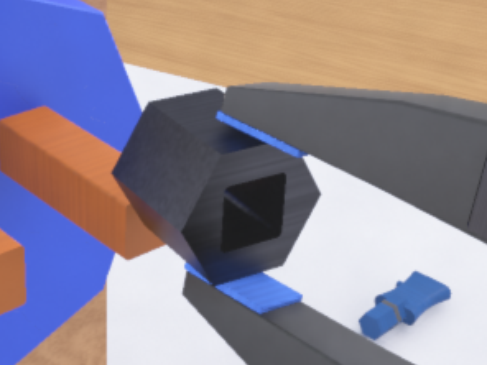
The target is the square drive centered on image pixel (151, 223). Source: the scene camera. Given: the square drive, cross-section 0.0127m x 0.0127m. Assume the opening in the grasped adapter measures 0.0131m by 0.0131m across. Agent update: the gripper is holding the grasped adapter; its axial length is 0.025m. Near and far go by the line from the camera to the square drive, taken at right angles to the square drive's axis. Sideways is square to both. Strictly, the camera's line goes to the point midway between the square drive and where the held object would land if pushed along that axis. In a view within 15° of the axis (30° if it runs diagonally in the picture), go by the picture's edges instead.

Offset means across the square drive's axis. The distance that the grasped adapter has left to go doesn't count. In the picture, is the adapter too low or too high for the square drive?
It's too high in the picture.

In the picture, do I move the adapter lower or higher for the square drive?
Move it lower in the picture.

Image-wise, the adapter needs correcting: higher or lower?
Lower

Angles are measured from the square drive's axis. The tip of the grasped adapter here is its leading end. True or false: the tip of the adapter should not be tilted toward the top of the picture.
True

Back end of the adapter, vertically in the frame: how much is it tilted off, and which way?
5°, down

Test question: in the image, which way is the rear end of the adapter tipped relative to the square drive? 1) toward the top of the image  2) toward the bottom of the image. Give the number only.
2

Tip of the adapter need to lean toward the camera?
Yes

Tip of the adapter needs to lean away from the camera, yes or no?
No

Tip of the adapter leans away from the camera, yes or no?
Yes

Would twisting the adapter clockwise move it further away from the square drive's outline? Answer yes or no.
Yes

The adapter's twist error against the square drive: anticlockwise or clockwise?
The twist error is clockwise.

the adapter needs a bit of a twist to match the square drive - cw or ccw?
ccw

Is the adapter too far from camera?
No

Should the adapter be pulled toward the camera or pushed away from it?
pushed

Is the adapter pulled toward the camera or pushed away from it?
pulled
